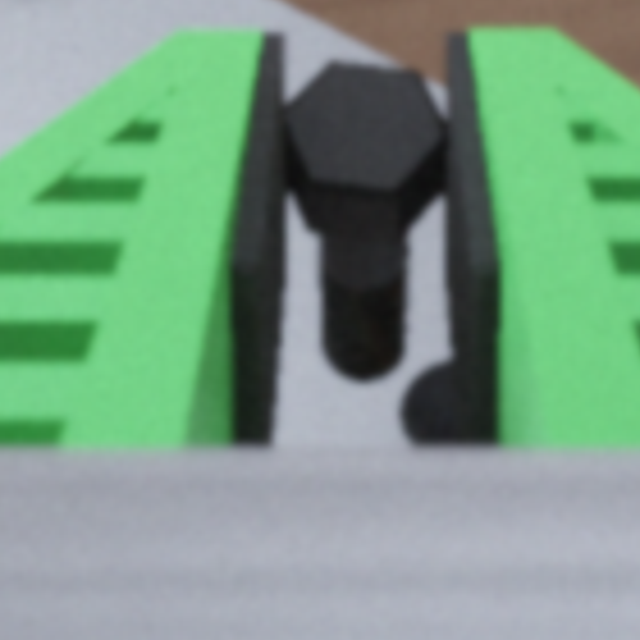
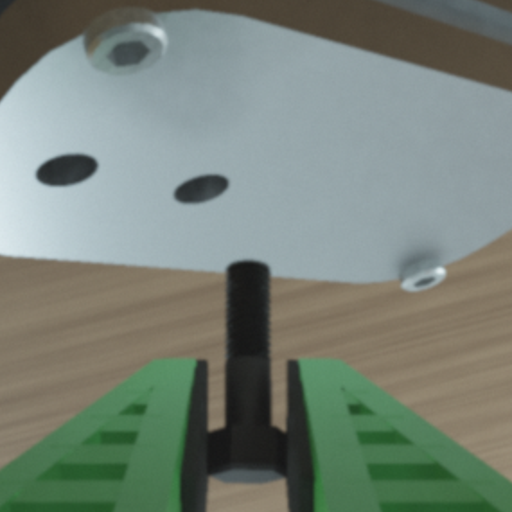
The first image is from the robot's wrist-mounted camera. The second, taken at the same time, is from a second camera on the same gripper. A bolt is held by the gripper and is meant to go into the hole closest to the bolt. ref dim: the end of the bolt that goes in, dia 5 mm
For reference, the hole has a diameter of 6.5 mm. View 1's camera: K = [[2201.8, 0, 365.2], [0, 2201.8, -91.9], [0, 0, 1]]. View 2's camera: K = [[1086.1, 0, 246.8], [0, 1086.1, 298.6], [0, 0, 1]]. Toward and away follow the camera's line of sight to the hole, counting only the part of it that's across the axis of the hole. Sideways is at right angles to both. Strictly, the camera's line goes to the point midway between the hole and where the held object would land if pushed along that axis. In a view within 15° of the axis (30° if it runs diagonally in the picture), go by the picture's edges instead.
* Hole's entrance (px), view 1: (450, 408)
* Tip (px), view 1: (363, 346)
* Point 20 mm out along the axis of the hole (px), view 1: (366, 251)
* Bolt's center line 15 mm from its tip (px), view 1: (363, 206)
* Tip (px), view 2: (248, 267)
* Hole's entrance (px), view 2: (201, 189)
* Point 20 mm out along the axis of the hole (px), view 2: (247, 353)
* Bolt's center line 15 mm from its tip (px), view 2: (248, 403)
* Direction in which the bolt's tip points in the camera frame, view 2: [0.00, -0.94, 0.35]
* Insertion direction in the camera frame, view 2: [-0.25, -0.90, 0.36]
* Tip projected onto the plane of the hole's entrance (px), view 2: (223, 181)
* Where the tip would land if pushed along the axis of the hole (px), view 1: (409, 425)

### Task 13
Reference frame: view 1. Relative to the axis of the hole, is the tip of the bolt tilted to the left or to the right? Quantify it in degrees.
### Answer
Left, 13.8°

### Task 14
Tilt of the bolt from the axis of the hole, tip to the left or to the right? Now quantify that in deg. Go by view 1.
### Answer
Left, 13.8°
